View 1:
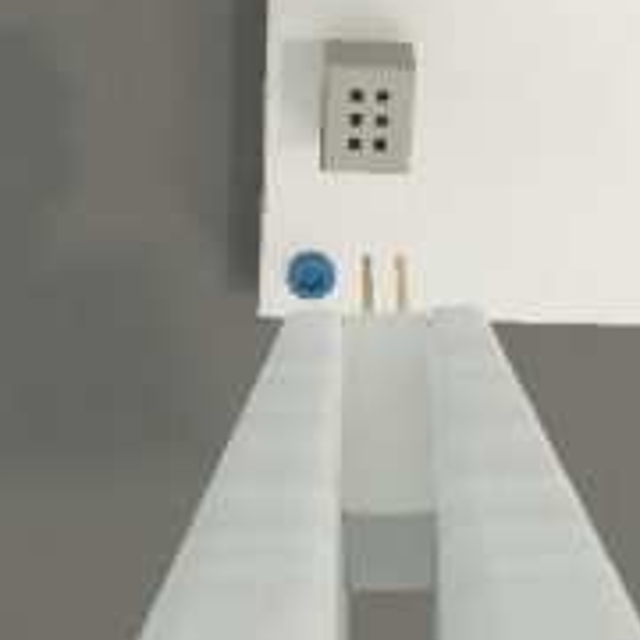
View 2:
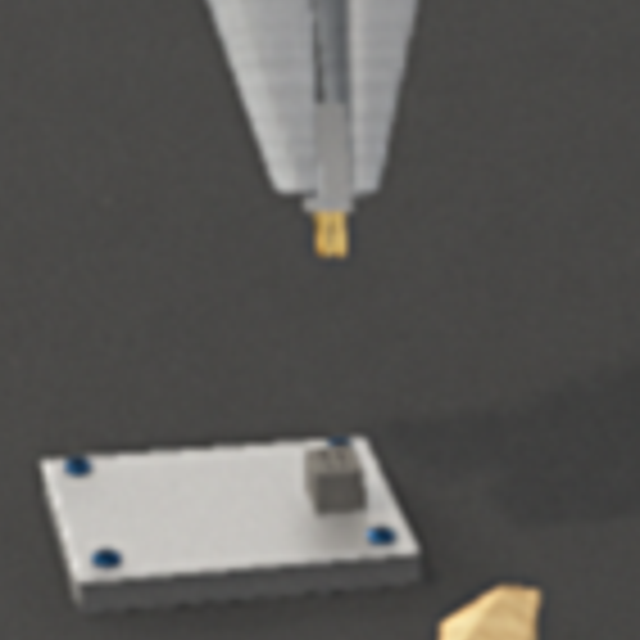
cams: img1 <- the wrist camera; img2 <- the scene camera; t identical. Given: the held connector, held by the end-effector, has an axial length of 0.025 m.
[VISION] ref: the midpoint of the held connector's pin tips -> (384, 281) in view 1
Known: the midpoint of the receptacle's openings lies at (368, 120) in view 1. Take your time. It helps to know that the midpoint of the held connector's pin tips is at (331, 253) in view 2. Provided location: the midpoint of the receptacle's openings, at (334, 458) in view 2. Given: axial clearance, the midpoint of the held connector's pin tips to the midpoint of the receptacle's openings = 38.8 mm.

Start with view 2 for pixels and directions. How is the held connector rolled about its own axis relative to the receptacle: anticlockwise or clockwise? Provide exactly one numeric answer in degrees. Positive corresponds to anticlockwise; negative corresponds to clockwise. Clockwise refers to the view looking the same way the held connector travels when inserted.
4.4

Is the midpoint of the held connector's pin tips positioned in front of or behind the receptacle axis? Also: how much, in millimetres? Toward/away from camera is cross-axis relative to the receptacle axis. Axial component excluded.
1 mm in front

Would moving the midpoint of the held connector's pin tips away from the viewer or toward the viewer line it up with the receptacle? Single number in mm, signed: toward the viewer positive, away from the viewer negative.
-1

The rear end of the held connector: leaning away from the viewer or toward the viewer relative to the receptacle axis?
Away

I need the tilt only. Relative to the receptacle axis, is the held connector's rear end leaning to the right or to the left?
Left

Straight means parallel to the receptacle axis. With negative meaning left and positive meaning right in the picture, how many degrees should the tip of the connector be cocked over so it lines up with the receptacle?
-2.7°
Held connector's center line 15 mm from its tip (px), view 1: (387, 431)
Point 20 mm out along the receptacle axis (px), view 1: (377, 197)
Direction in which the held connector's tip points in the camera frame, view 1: [-0.03, -0.60, 0.80]
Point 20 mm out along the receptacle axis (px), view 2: (331, 354)
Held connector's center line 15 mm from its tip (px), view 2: (325, 165)
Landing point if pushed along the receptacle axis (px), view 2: (336, 459)
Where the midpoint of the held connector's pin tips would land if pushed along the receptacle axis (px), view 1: (366, 114)

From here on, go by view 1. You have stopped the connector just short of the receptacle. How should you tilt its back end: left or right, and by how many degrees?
Right, 3.5°

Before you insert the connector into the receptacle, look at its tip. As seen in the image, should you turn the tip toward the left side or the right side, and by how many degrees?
The left side, 3.5 degrees

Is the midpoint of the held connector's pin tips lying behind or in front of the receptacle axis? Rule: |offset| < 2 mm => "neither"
neither
